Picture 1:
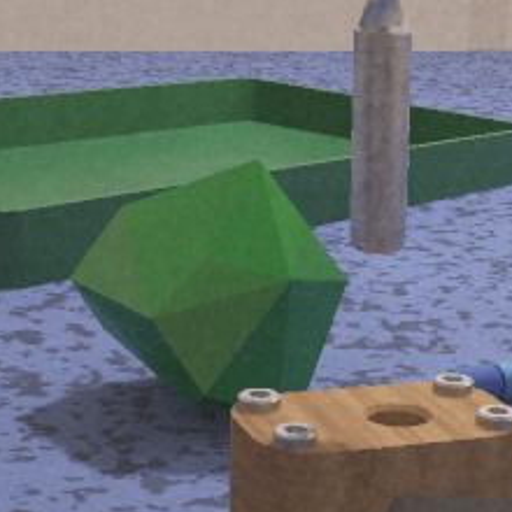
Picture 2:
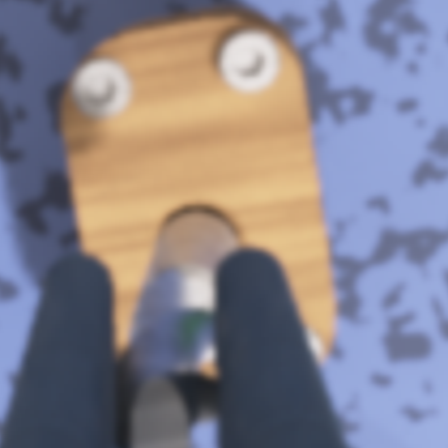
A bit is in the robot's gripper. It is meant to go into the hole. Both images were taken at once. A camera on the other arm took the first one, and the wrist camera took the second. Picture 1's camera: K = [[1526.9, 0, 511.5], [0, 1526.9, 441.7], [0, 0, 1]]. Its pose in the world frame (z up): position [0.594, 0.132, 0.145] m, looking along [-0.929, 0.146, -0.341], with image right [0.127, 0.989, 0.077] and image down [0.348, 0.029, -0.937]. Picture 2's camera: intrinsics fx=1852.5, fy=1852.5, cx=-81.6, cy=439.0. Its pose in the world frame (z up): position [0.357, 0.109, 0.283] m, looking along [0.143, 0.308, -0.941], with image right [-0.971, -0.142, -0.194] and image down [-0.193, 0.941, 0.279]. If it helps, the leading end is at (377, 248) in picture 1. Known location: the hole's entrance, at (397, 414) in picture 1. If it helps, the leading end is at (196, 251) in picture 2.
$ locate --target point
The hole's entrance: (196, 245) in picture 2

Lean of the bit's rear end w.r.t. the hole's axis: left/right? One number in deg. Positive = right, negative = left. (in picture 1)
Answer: -1
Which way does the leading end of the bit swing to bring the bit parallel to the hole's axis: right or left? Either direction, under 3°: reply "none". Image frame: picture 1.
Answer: none
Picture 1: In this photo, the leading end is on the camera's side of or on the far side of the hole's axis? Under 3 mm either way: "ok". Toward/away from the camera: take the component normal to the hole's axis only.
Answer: ok
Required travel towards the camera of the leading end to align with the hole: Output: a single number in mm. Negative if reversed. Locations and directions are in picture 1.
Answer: 0.3
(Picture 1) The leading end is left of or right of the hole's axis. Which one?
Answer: Left
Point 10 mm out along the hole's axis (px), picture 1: (400, 355)
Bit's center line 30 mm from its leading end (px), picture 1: (382, 49)
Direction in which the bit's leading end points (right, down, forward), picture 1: [-0.05, 0.94, 0.33]
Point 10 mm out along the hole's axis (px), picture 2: (191, 261)
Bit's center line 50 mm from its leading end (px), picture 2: (176, 357)
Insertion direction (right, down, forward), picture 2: [0.19, -0.28, 0.94]
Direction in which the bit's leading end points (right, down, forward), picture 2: [0.17, -0.26, 0.95]
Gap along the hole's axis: 27.0 mm
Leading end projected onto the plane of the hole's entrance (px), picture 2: (208, 209)
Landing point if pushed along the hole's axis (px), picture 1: (369, 412)
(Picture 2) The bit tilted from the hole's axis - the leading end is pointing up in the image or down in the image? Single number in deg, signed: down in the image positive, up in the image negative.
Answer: 1
